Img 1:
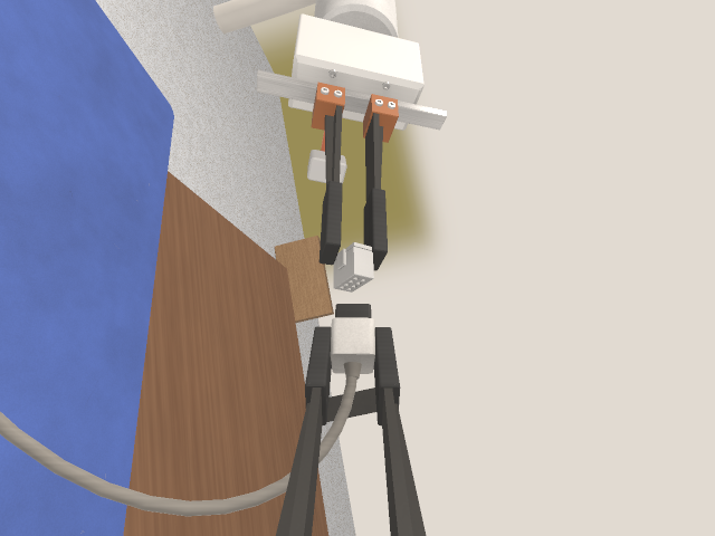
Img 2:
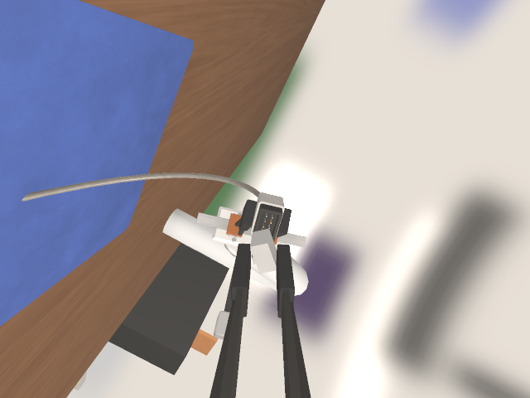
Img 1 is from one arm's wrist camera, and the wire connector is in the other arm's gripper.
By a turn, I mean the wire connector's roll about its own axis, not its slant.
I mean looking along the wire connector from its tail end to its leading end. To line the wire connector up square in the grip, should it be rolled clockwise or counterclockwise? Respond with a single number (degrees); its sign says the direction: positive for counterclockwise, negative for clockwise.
-18
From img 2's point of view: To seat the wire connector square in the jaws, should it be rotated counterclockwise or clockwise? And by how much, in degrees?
18° clockwise
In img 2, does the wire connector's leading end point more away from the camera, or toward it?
away
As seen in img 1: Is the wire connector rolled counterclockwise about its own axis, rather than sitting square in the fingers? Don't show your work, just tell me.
no
